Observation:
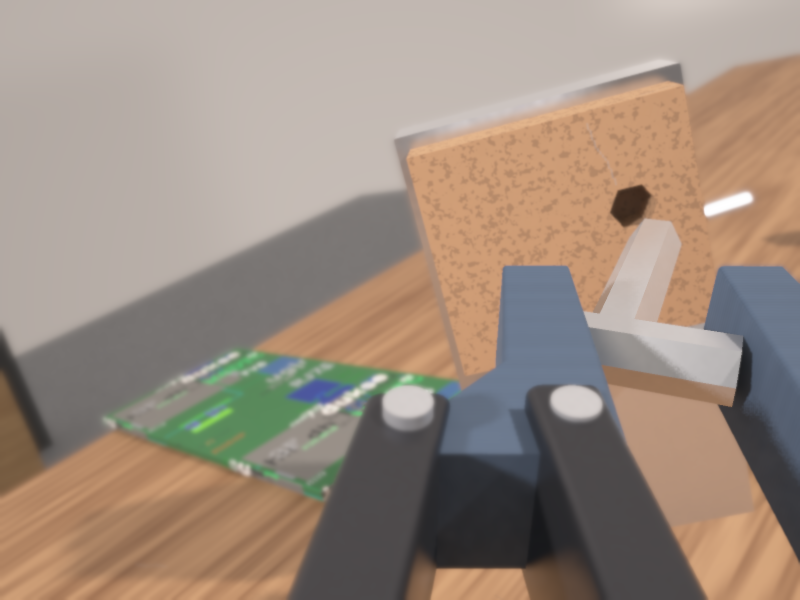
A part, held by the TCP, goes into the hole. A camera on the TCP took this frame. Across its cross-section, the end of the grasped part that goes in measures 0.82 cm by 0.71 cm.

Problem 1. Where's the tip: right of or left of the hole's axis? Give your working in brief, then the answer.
Tip at [655, 239], hole at [633, 207]
Gap along the axis ≈ 15.1 mm
Pushed straight in, it lands at [636, 219]
Its miss has a component of 4.1 px right
Scale that way ≈ 5.67 px/mm
Offset = 4.1 / 5.67 = 0.7 mm
Final answer: Right

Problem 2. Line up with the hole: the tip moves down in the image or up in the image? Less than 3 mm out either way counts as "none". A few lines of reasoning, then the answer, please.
Tip at [655, 239], hole at [633, 207]
Gap along the axis ≈ 15.1 mm
Pushed straight in, it lands at [636, 219]
Its miss has a component of 11.9 px down in the image
Scale that way ≈ 5.51 px/mm
Offset = 11.9 / 5.51 = 2.2 mm
Final answer: none

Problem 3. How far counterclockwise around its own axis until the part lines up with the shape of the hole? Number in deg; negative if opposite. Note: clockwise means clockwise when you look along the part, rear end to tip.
16

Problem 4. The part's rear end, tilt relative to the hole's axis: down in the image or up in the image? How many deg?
Down, 6°
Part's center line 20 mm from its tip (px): [637, 285]
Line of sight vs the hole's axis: 17°
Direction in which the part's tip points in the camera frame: [0.39, -0.39, 0.84]
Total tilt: 20°
